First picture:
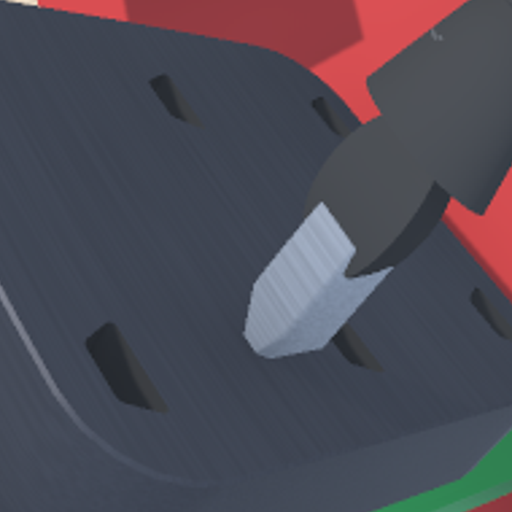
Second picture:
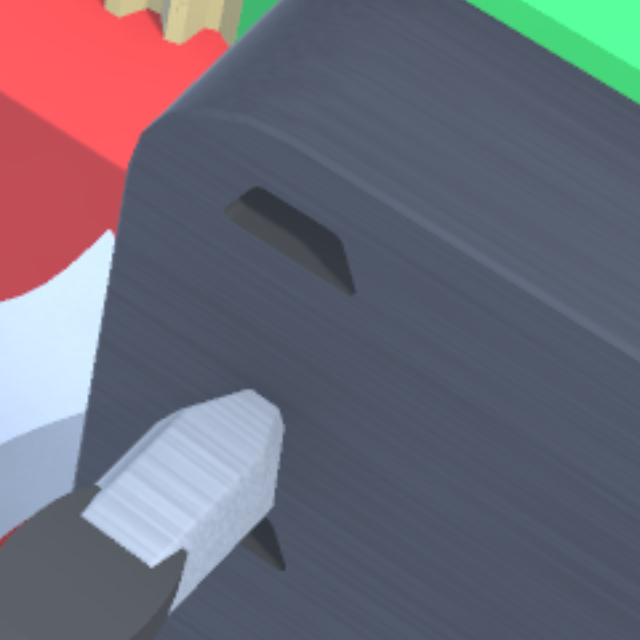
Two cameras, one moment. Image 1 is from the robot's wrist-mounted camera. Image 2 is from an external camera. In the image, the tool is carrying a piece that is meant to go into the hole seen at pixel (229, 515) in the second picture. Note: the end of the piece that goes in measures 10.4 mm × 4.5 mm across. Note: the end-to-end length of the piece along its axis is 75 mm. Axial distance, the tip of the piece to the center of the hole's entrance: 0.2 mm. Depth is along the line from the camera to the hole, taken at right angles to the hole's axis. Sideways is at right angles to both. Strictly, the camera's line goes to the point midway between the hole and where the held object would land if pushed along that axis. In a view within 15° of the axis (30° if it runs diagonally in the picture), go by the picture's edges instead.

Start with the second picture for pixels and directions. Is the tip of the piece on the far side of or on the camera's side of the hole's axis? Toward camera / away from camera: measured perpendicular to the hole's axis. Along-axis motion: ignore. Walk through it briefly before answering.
The second picture: tip at (262, 405), hole at (229, 515)
The first picture: tip at (255, 343), hole at (344, 337)
Let g be the gap along the axis, d the offset away from the second picture's camera, and s the offset to the right in the second picture
s ≈ -3.7 mm
In the second picture it looks -7.2 mm out along the axis: 0.85 g + 0.53 d = -7.2
In the first picture it looks -6.7 mm across the axis (right is positive): 0.68 d - 0.73 s = -6.7
Solving: g = 0.1 mm, d = -13.8 mm
Answer: Camera's side

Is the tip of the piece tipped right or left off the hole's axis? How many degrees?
Right, 1 deg

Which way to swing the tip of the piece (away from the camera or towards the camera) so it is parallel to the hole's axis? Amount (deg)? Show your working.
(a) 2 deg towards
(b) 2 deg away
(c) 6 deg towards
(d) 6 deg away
Tip at (262, 405)
20 mm back along its center line: (87, 583)
If it were straight, that would be at (93, 582)
The difference has a component of 5.2 px away from the camera
At about 7.33 px/mm, that's 5.2 / 7.33 = 0.7 mm
Its back end leans asin(0.7 / 20) = 2° that way, so its tip points towards the camera
Answer: b

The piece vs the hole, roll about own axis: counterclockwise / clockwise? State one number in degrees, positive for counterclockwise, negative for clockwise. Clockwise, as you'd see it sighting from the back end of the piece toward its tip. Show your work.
Across its tip, its midline runs from (239, 389) to (285, 422)
Matched to the hole, that would run from (238, 389) to (285, 421)
So it's rolled about 2° clockwise
Answer: -2
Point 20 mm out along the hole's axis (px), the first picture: (449, 210)
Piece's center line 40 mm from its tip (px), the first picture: (507, 48)
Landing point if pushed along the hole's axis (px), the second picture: (264, 403)
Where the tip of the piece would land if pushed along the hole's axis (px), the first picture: (254, 344)
